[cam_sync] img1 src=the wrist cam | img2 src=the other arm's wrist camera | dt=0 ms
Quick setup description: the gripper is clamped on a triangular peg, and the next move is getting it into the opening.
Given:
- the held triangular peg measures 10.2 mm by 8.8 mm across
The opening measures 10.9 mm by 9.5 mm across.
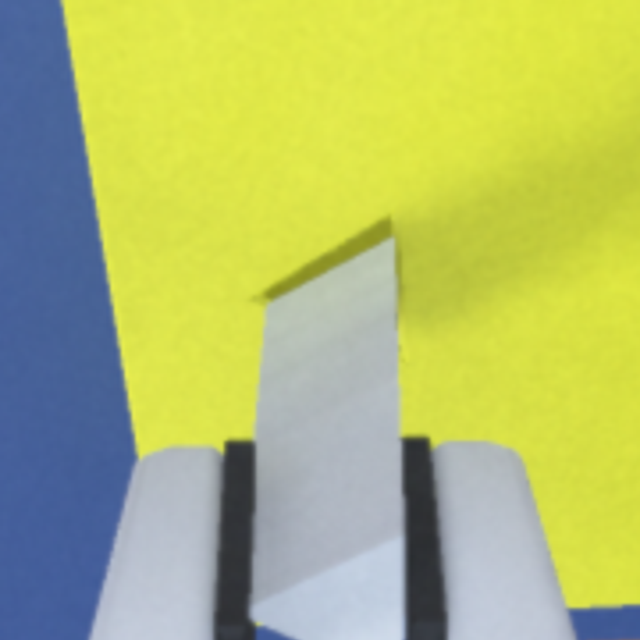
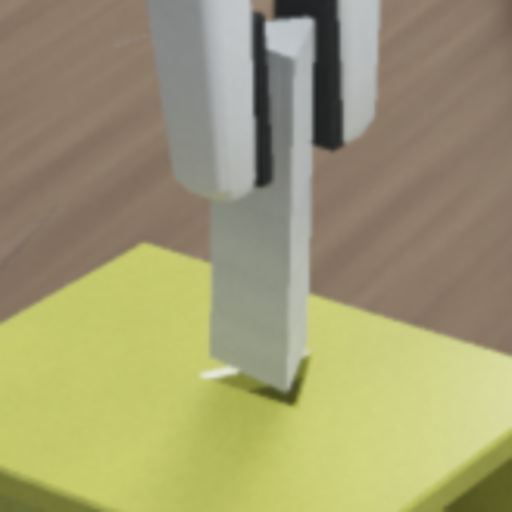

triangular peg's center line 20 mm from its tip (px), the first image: (349, 461)
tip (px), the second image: (267, 364)
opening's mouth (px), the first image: (350, 292)
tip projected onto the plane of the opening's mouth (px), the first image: (350, 293)
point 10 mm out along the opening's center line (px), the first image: (353, 372)
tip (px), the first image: (351, 304)
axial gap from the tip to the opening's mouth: 1.3 mm
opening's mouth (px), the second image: (269, 376)
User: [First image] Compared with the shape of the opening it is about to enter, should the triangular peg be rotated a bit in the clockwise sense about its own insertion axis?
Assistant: No
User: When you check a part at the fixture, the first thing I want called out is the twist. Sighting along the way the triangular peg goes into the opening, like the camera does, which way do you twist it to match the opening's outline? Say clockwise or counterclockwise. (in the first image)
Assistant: counterclockwise
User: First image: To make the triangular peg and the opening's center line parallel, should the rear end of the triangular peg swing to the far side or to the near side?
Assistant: far side
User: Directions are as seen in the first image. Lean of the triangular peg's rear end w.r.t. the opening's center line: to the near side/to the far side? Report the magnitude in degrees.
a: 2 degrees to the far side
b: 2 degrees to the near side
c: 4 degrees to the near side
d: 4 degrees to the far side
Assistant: c
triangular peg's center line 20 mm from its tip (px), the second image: (271, 180)
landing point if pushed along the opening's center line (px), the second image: (268, 376)
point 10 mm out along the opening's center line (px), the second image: (264, 285)
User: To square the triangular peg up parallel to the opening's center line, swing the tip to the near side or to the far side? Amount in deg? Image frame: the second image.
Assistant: 1 degree to the near side
